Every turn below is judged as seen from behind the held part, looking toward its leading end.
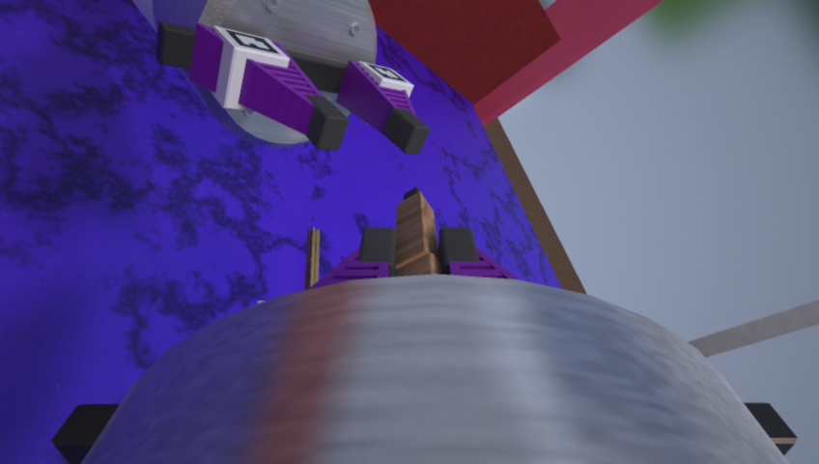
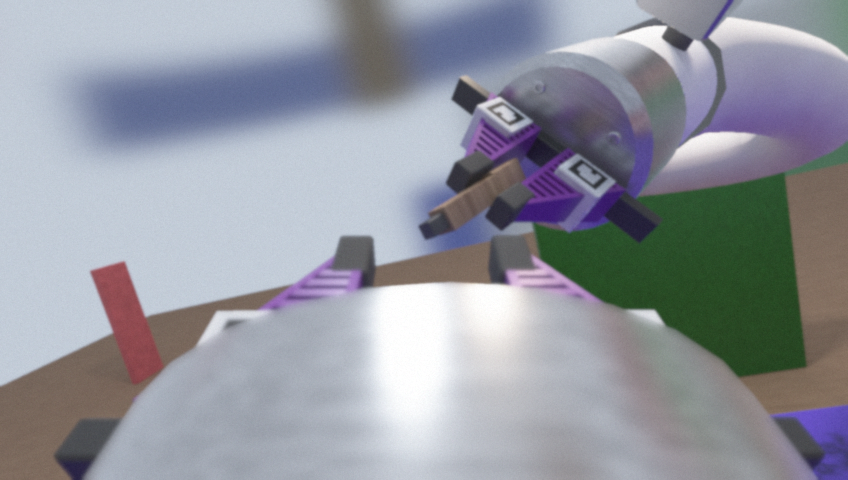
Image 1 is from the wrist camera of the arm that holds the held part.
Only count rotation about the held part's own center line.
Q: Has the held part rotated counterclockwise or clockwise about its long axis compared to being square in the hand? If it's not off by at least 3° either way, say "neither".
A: counterclockwise
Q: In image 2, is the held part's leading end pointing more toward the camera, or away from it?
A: toward
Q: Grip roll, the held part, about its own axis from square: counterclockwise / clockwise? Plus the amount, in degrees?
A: 32° counterclockwise
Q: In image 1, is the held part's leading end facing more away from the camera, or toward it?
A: away
